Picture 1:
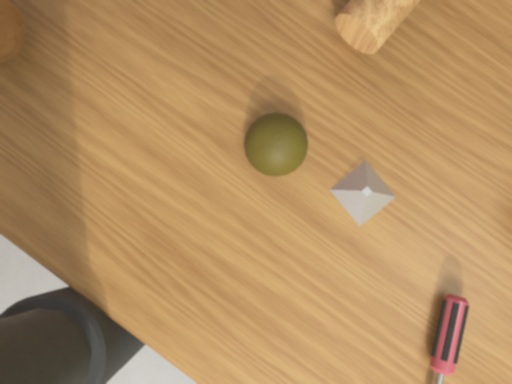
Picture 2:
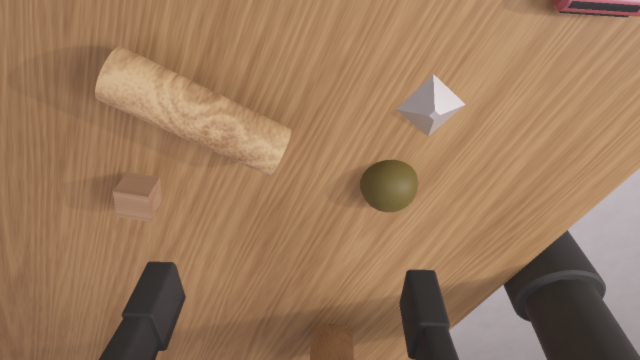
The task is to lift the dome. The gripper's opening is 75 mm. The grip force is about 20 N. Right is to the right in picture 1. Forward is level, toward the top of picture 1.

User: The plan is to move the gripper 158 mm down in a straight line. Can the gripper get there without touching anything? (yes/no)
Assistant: yes
